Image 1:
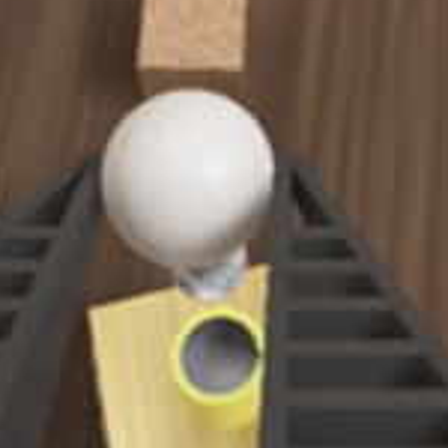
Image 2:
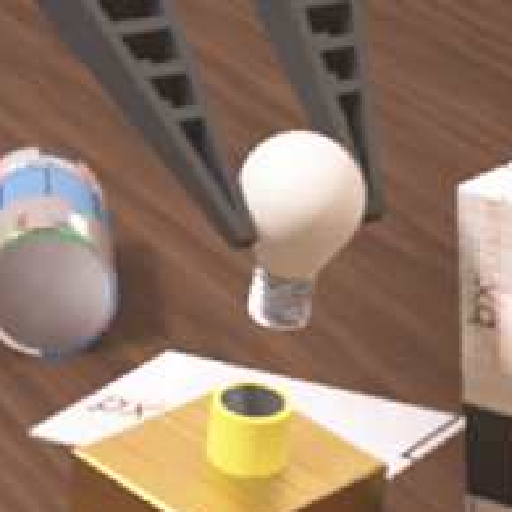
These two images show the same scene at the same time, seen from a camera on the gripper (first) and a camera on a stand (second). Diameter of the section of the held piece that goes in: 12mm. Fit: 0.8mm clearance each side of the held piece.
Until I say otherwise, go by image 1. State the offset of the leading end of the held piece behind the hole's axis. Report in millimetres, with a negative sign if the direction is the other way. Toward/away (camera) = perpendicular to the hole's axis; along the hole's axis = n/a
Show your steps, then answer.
Image 1: leading end at (209, 267), hole at (219, 354)
Image 2: leading end at (278, 314), hole at (253, 400)
Let g be the gap along the axis, d the offset away from image 1's camera, and s the offset to the right in image 1
s ≈ 0.7 mm
In image 1 it looks 12.9 mm out along the axis: 0.35 g + 0.94 d = 12.9
In image 2 it looks 17.2 mm out along the axis: 0.85 g - 0.37 d - 0.37 s = 17.2
Solving: g = 22.8 mm, d = 5.2 mm
Answer: 5.2
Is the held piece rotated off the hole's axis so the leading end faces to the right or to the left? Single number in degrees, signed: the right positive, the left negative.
2
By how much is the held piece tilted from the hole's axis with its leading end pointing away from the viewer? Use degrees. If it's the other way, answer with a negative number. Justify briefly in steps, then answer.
If it were straight, the held piece would be seen about 24° from end-on
It's seen about 28° from end-on
Its back end leans 28 - 24 = 4° away from the viewer, so its leading end points toward the viewer
Answer: -4
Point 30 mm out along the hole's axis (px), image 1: (207, 281)
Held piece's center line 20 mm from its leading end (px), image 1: (193, 201)
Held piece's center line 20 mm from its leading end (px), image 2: (295, 226)
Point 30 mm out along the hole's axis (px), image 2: (265, 269)
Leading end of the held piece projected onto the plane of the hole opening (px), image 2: (268, 413)
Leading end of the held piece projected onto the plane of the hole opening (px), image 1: (218, 323)
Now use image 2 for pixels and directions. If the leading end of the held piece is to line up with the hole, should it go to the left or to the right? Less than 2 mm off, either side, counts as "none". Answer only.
Left
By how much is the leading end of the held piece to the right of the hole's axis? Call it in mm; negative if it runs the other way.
3.2
